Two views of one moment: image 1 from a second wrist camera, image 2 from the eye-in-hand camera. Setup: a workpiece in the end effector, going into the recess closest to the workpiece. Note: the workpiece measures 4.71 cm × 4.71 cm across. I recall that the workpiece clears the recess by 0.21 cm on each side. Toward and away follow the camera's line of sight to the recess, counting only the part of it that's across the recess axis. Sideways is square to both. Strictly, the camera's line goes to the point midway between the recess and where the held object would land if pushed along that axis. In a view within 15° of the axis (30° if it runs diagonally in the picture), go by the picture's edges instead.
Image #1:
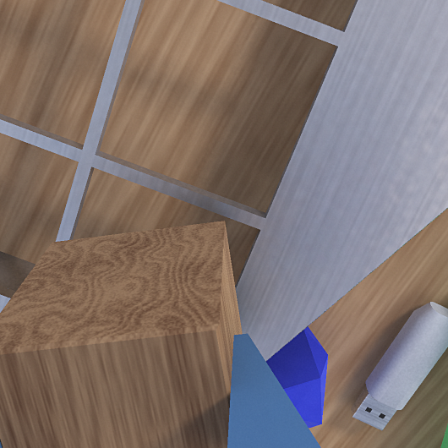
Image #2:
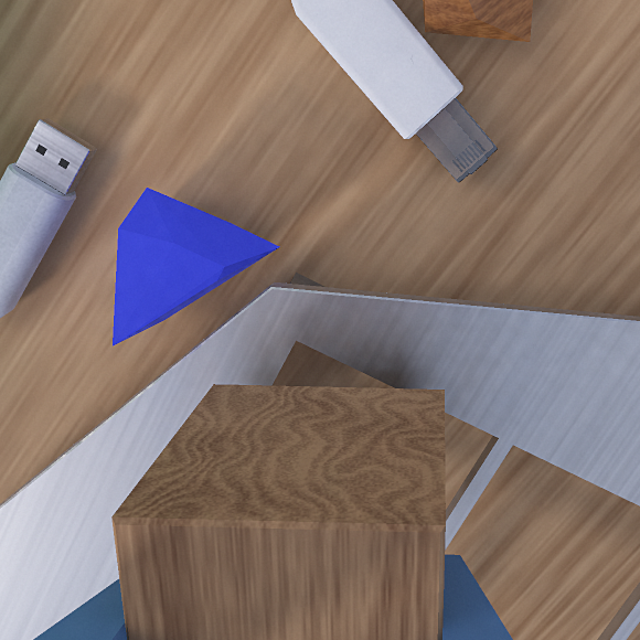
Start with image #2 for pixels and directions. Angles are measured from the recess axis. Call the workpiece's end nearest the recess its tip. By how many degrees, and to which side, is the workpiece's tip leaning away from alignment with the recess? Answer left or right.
4.2 degrees, right

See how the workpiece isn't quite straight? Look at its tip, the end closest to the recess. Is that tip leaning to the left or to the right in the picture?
Right

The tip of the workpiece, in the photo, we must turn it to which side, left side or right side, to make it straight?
left

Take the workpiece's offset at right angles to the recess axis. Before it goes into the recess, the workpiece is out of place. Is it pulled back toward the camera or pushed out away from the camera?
Pulled back

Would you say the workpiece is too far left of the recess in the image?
Yes

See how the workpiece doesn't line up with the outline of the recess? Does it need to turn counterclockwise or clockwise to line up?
clockwise

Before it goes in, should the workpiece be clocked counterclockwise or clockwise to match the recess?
clockwise
